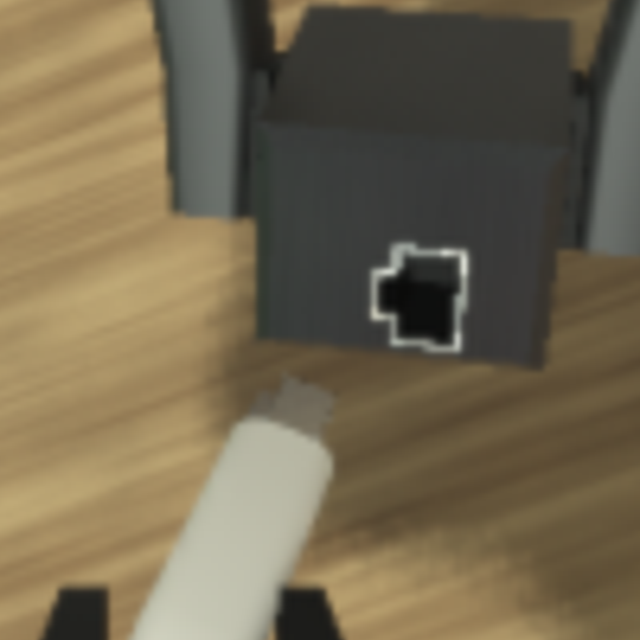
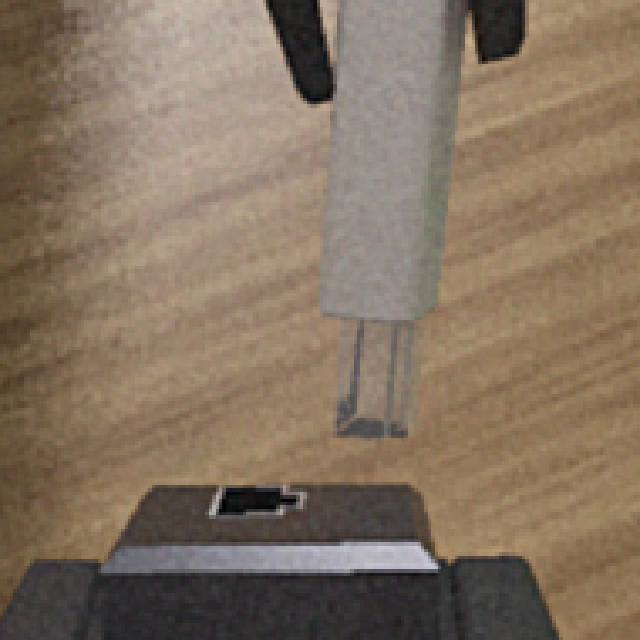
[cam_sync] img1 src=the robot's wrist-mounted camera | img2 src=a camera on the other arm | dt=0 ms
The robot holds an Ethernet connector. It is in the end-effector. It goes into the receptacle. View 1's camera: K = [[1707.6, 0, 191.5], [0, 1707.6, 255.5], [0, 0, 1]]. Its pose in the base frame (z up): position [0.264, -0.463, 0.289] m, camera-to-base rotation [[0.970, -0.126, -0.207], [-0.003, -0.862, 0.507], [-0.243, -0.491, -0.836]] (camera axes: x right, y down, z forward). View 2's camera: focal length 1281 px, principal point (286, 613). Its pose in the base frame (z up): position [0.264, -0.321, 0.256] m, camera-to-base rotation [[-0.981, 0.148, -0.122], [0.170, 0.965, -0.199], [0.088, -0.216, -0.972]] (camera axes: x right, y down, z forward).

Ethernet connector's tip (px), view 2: (368, 429)
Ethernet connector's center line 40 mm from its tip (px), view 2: (397, 94)
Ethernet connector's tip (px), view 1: (297, 422)
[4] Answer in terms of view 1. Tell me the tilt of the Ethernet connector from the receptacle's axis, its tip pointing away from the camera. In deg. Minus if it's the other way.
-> +1.4
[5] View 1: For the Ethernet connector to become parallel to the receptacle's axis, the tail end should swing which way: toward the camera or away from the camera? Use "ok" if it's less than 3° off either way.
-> ok
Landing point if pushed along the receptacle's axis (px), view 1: (303, 400)
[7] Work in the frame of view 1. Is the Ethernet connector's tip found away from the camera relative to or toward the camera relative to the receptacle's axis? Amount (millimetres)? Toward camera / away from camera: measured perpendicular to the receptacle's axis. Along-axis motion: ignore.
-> Away, 18 mm
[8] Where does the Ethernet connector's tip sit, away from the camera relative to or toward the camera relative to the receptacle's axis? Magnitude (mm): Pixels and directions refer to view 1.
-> Away, 18 mm
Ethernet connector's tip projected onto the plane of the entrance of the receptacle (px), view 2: (369, 466)
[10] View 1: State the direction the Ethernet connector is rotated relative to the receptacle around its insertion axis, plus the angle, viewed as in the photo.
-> clockwise, 15.9°
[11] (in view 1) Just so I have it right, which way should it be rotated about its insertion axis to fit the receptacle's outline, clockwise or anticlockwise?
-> Anticlockwise
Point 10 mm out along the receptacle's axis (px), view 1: (420, 342)
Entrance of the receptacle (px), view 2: (249, 500)
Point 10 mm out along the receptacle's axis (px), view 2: (247, 416)
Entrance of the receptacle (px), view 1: (427, 298)
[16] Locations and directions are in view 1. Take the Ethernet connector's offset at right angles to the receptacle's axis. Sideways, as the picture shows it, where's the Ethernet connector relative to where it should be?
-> Too far left
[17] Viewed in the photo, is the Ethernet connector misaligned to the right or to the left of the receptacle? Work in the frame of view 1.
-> Left
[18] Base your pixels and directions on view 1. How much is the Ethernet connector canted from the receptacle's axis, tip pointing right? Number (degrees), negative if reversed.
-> +5.0
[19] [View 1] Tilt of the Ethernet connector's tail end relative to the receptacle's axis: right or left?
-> Left
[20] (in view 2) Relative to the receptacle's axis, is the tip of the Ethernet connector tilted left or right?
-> Left
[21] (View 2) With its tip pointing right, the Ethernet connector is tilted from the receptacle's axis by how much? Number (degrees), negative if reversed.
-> -4.7
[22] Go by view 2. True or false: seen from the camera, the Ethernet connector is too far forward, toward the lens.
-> False
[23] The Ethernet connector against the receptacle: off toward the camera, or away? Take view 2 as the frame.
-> away
